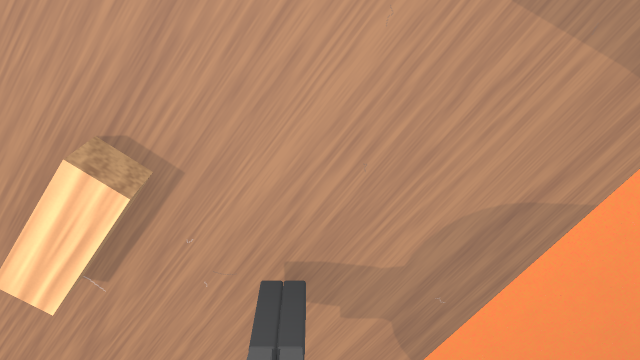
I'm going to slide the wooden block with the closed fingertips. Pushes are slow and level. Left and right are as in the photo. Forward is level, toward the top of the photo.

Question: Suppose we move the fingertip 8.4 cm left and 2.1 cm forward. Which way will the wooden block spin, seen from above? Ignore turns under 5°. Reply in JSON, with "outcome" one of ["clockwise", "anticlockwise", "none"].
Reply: {"outcome": "clockwise"}
